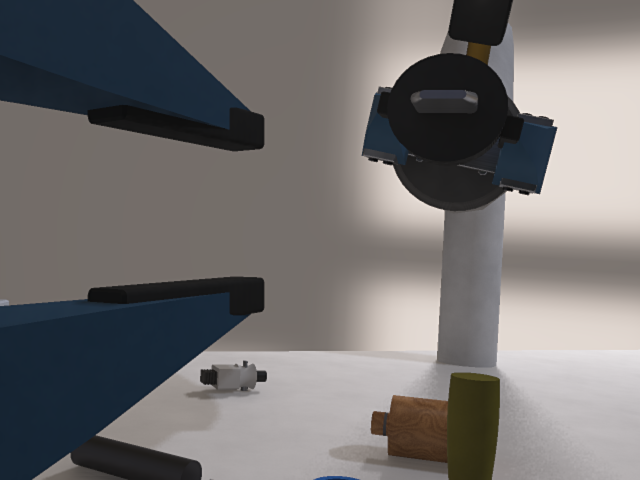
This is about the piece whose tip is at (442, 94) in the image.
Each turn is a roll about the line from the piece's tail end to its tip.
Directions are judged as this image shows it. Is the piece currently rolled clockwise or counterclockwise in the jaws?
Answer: counterclockwise
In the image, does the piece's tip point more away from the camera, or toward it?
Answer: toward
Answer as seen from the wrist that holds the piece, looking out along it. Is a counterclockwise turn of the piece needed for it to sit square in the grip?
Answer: yes
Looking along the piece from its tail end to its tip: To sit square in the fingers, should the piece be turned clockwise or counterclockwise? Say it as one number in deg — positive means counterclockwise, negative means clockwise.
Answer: 11
